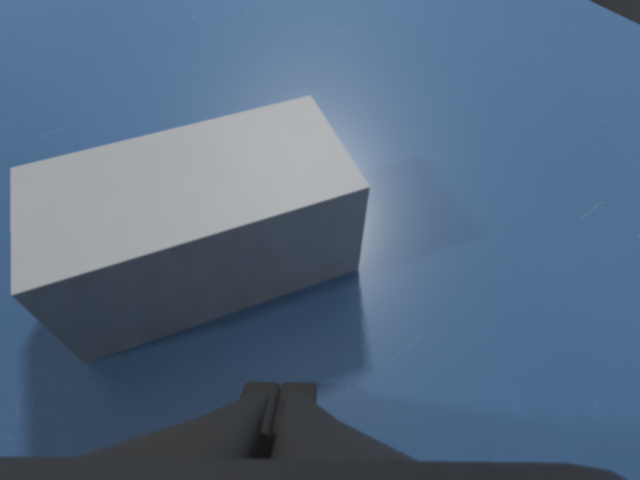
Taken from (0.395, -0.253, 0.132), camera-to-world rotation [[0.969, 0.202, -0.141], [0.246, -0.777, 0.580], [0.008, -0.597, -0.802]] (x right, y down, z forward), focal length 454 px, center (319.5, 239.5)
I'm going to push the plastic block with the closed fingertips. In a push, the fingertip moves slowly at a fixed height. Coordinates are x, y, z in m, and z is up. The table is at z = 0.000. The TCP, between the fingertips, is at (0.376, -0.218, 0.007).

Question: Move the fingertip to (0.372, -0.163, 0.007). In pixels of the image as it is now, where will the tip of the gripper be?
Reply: (319, 239)

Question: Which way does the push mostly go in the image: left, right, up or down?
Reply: up

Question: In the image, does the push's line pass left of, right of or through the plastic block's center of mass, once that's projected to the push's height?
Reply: Right of it

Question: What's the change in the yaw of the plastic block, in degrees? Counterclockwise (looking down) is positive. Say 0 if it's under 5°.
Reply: 20
